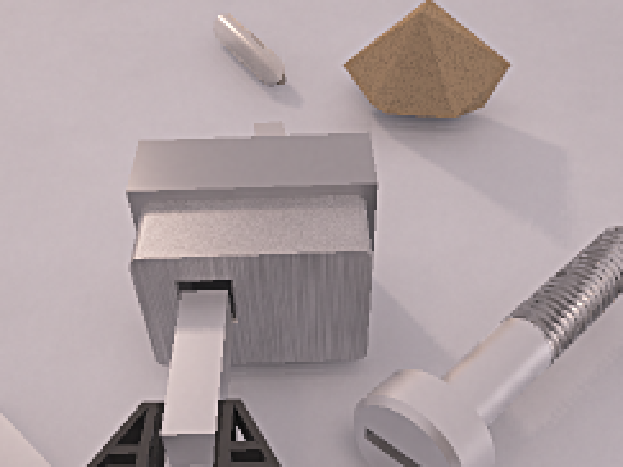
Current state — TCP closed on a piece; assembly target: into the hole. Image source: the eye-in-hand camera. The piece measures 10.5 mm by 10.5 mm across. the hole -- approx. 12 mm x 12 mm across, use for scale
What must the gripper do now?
It's lined up and straight, so guide it straight in.

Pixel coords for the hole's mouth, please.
(207, 302)

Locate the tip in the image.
(207, 307)

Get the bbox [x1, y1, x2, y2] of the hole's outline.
[177, 281, 236, 322]

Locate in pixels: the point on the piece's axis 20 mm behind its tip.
(201, 371)

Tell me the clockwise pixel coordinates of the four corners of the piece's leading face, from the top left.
(181, 291), (227, 289), (233, 323), (189, 325)

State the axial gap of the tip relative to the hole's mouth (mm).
1.7

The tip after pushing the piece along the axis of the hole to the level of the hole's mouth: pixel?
(208, 303)

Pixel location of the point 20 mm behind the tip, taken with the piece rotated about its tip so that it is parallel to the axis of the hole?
(201, 370)

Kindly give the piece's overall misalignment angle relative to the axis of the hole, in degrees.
0
